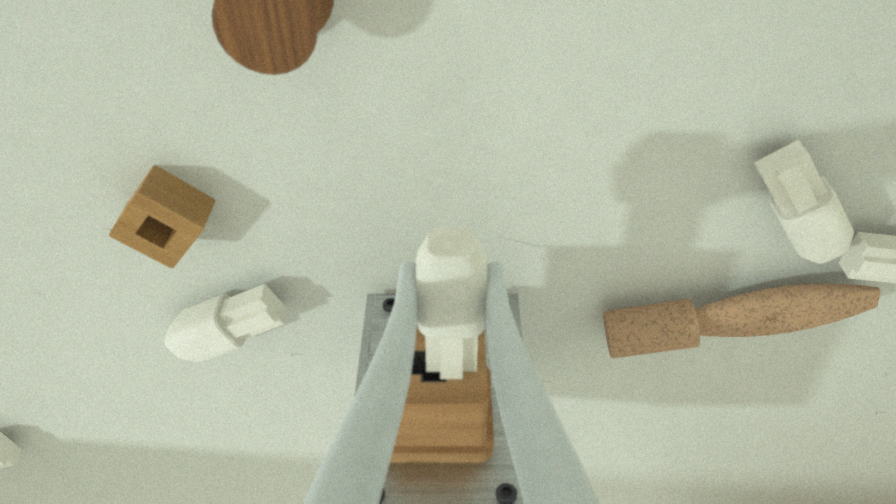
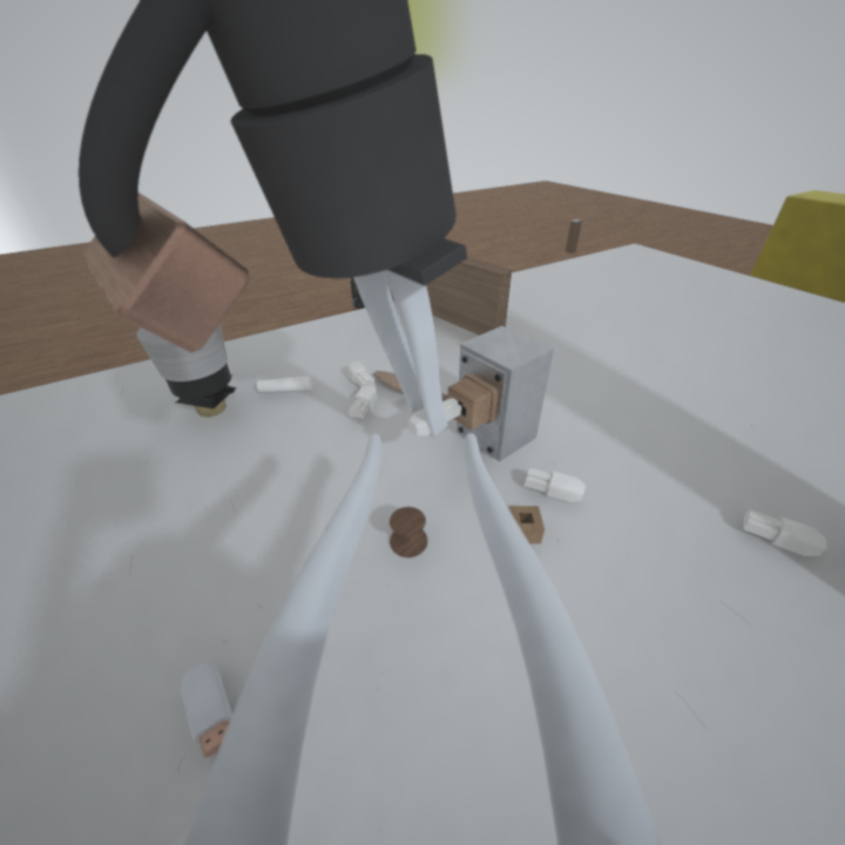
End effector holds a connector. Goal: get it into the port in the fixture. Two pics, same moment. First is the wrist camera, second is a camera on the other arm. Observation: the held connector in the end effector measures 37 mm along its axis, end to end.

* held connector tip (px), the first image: [451, 361]
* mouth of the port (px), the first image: [433, 362]
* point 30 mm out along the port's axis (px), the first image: [431, 267]
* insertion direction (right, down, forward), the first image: [0.00, 0.77, 0.64]
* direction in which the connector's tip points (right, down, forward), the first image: [0.00, 0.77, 0.64]
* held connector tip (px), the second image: [455, 406]
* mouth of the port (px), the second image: [459, 408]
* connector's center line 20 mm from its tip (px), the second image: [432, 418]
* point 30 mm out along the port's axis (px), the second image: [424, 427]
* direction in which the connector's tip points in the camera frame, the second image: [0.77, -0.40, 0.49]
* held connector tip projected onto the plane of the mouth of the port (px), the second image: [455, 406]
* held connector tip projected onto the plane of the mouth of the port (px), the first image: [451, 361]
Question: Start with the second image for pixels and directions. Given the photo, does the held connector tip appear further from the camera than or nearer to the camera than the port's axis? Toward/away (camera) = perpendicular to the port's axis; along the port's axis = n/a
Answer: further
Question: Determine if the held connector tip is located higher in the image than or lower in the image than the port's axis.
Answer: higher
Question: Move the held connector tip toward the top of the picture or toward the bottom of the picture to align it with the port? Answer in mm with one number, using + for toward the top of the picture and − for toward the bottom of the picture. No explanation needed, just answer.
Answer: -3
